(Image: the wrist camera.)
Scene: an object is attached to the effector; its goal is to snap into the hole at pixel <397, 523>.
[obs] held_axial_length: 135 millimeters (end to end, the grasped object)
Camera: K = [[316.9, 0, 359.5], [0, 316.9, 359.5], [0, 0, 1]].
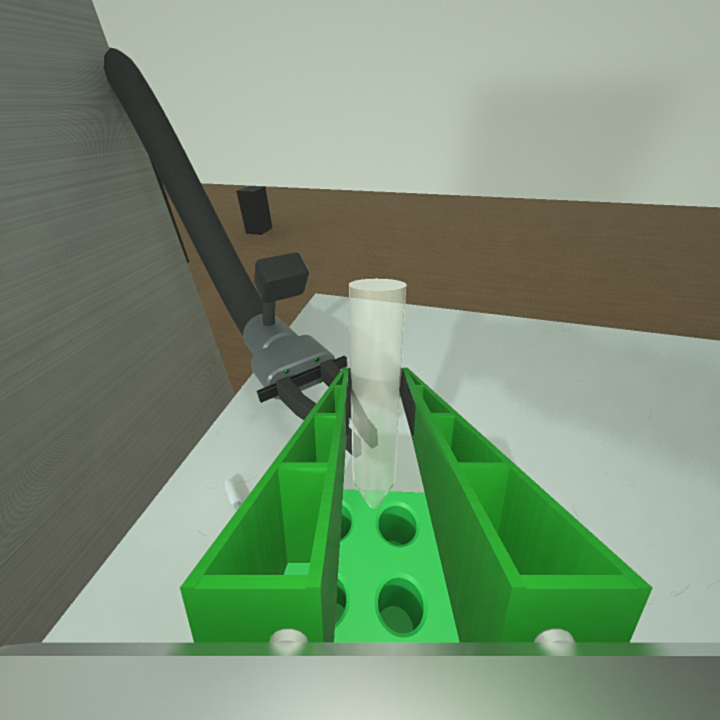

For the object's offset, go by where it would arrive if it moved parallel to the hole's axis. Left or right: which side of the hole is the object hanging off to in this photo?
left
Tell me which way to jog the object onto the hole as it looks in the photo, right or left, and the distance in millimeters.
Right, 16.3 millimeters
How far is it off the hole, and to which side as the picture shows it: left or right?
16.3 mm to the left
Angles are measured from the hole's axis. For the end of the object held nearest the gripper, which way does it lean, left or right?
left
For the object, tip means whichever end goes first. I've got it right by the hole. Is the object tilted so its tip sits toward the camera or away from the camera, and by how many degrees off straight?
Tip toward the camera, 14°
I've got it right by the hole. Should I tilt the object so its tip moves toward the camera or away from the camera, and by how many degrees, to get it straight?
Tip away from the camera, 14°
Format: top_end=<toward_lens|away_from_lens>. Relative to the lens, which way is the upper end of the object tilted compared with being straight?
top_end=away_from_lens
